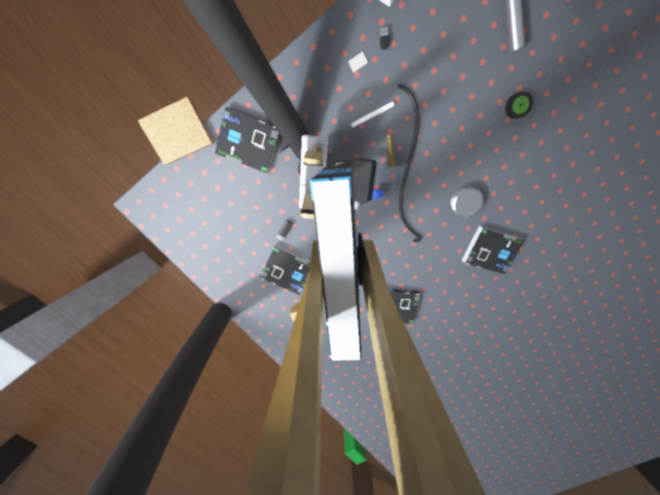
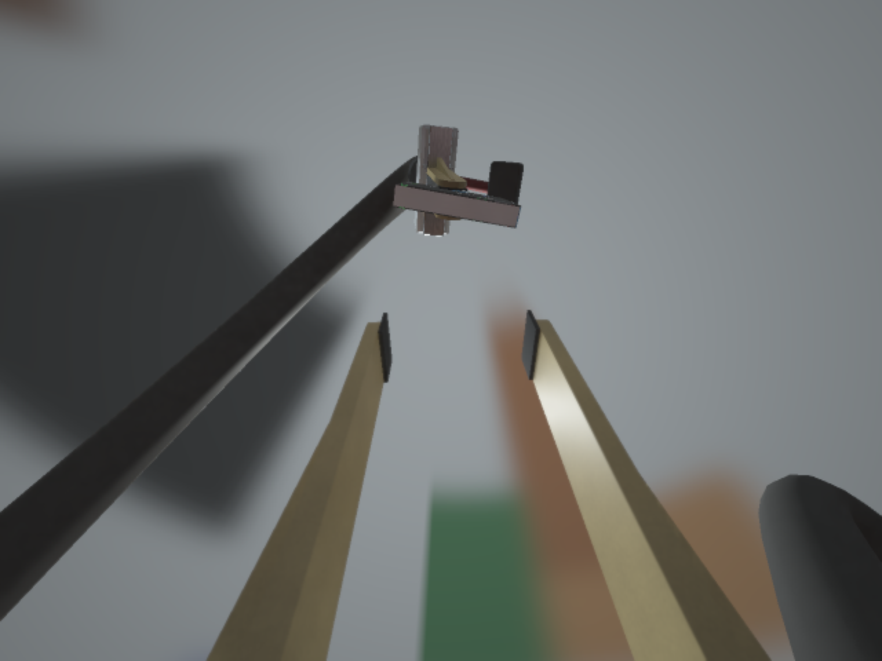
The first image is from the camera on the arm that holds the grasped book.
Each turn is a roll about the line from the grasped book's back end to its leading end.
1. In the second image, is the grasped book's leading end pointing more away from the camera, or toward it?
toward

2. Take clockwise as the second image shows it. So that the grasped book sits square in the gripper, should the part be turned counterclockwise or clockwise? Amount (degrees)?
counterclockwise, 4°

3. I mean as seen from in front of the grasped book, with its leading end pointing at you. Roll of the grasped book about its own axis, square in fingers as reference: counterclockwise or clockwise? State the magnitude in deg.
clockwise, 4°
